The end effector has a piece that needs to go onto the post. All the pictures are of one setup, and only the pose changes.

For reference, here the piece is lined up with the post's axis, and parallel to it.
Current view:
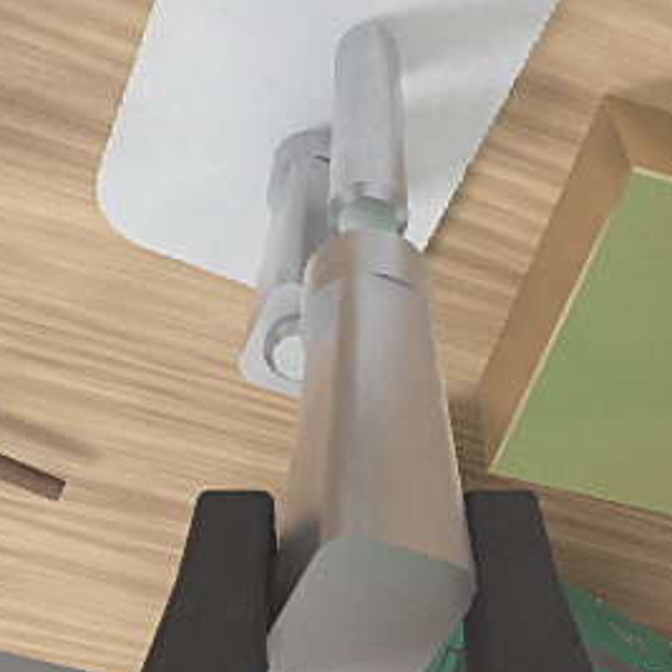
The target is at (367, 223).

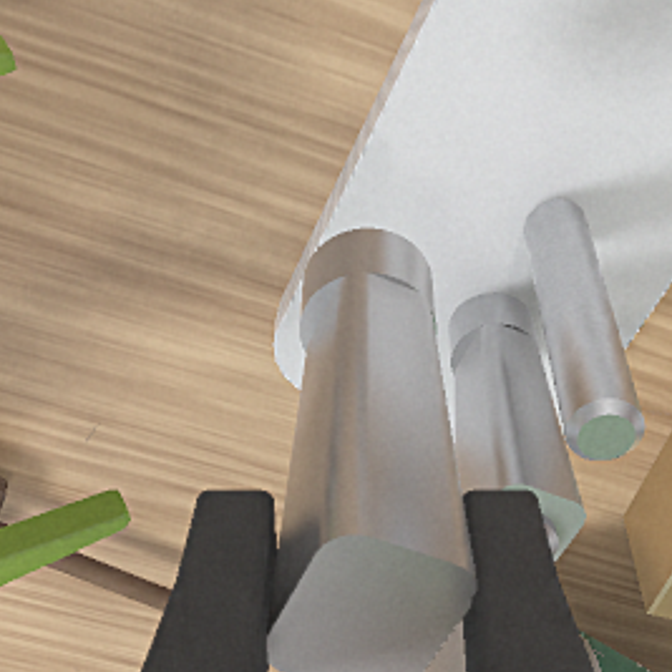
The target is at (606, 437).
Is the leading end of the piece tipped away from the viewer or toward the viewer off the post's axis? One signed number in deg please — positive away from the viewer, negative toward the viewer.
0
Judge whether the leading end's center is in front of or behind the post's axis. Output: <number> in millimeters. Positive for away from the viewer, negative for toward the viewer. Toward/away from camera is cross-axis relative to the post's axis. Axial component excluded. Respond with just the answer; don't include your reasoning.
-23.9
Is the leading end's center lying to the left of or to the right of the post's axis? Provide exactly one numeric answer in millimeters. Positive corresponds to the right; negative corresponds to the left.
-22.2
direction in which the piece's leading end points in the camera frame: [0.00, -0.63, 0.78]
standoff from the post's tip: 0.2 mm

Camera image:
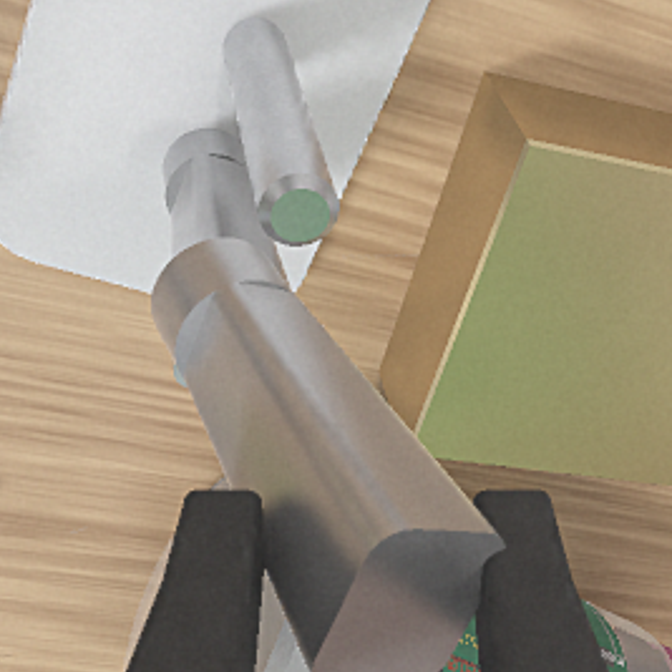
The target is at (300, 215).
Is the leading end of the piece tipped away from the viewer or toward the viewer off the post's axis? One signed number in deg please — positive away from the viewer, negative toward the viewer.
-2
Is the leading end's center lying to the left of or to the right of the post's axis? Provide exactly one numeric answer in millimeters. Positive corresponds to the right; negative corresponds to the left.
-10.2
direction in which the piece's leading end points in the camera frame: [-0.40, -0.58, 0.71]
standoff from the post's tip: 13.4 mm

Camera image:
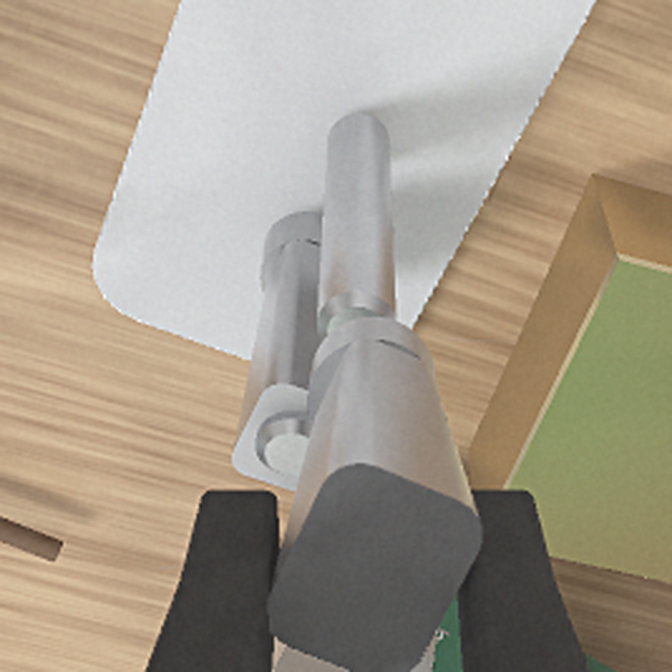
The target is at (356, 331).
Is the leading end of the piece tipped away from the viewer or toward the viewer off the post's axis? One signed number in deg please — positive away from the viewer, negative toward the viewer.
18
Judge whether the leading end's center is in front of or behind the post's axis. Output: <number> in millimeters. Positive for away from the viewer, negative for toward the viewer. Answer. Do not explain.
-0.3
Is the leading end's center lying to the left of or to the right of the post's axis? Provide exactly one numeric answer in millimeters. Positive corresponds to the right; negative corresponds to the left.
1.8
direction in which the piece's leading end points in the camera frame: [0.01, -0.35, 0.94]
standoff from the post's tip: 8.7 mm

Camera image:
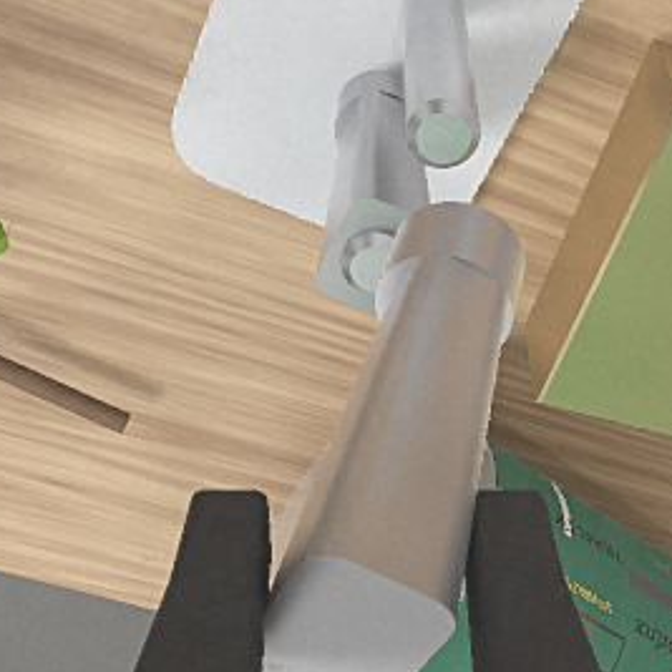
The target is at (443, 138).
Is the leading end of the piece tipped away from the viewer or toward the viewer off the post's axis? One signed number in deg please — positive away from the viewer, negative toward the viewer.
-5
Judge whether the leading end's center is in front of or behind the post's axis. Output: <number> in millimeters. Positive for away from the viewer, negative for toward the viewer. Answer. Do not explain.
-1.4
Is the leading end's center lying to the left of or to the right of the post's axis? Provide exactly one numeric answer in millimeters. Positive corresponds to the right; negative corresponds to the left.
0.6
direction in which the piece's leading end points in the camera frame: [0.23, -0.70, 0.68]
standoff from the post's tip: 28.8 mm

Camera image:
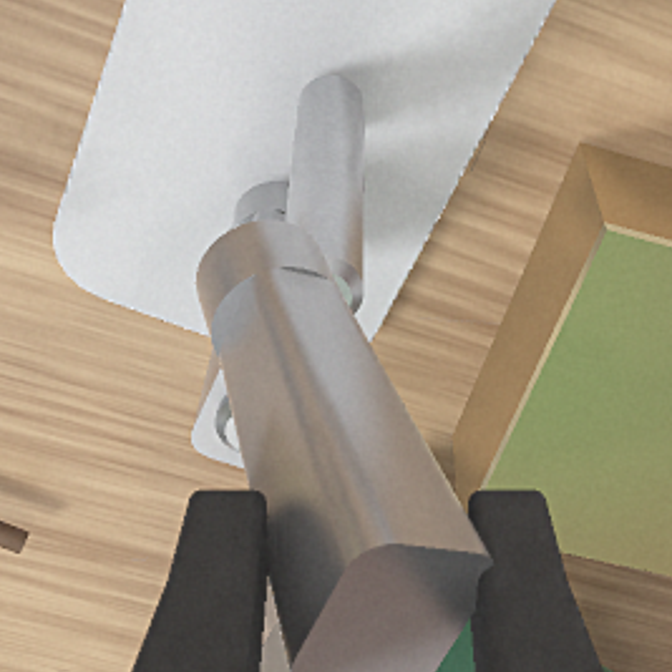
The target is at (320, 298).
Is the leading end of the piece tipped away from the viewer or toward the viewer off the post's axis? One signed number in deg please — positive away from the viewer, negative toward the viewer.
-1
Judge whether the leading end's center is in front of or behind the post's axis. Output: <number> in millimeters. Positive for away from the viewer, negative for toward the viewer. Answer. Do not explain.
-3.9
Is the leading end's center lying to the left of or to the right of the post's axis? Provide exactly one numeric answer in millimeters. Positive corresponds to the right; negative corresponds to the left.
-6.1
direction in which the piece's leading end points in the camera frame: [-0.27, -0.64, 0.72]
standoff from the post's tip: 3.1 mm

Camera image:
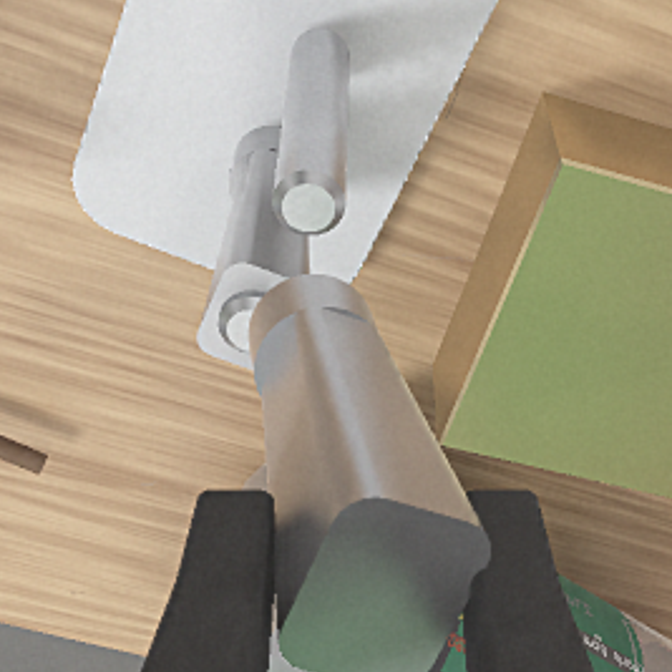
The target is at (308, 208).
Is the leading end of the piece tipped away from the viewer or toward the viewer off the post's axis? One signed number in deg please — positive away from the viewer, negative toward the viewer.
10
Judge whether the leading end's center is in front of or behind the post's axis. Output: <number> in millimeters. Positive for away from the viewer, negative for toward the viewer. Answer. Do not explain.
-0.6
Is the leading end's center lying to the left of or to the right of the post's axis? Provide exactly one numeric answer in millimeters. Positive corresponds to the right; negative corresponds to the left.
1.2
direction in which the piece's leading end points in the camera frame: [-0.15, -0.49, 0.86]
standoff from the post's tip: 26.9 mm

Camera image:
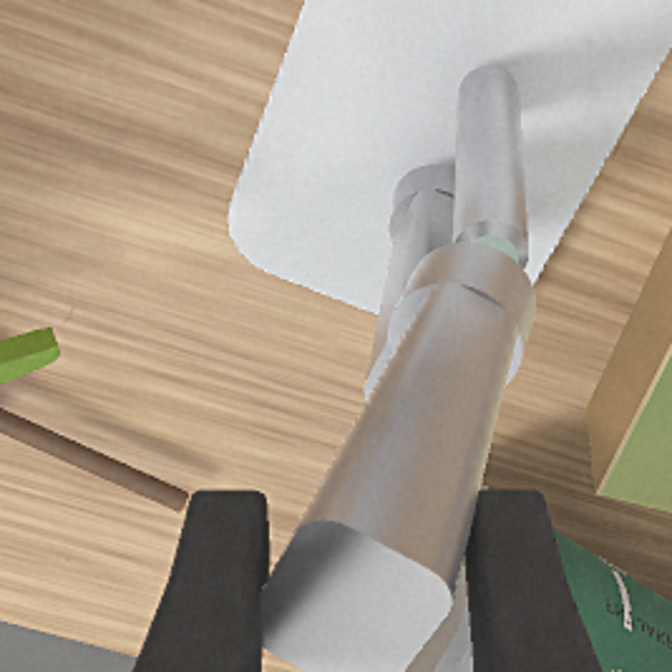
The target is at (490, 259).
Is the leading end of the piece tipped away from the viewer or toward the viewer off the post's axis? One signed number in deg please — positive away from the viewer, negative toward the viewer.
2
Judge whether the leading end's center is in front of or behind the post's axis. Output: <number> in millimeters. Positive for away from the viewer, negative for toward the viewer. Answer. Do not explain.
-6.1
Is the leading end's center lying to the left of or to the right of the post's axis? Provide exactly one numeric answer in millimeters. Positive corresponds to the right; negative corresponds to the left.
-1.9
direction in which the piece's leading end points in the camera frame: [0.27, -0.58, 0.77]
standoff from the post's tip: 18.1 mm
